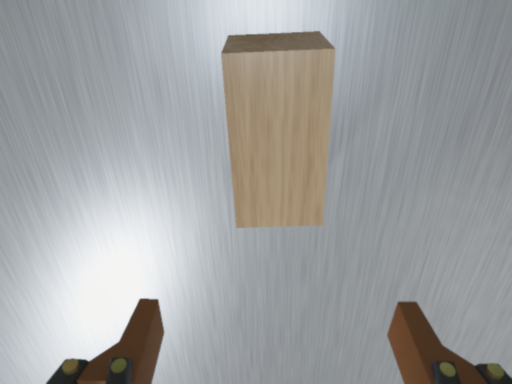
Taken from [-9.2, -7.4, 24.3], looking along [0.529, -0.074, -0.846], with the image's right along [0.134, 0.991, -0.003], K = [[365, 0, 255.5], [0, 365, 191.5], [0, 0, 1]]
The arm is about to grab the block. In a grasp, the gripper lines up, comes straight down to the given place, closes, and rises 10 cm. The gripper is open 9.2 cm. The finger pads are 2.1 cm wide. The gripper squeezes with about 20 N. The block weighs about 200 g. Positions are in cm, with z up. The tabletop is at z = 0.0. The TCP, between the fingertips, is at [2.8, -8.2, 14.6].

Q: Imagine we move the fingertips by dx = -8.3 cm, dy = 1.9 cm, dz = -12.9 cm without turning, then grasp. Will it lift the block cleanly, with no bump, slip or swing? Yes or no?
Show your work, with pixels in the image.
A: Open fingertips: [204, 32] and [364, 35]
Their height above the table: 1.8 cm
Way in: clear.
The fingers overlap it by 3.6 cm from their tips.
Width at the pads: 5.6 cm
Once gripped, the pads press on it head-on.
Weight: about 200 g
Center of mass: [276, 132], 5.3 cm horizontally from the middle of where it's gripped
The pads can hold that.
Answer: Yes

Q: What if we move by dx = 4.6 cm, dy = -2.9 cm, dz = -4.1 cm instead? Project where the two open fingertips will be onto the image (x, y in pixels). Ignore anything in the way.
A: [149, 315] and [311, 317]

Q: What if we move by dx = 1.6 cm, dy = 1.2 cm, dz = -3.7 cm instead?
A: [210, 274] and [391, 276]

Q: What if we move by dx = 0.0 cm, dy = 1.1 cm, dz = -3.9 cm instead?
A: [201, 248] and [390, 250]

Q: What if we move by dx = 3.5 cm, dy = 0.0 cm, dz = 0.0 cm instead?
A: [182, 367] and [387, 369]

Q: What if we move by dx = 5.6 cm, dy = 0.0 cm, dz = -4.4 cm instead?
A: [204, 318] and [362, 320]

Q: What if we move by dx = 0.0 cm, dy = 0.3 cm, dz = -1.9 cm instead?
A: [178, 280] and [386, 283]

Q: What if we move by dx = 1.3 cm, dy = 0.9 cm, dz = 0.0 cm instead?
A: [189, 334] and [411, 337]

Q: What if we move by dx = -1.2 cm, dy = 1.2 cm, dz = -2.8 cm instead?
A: [194, 244] and [401, 247]
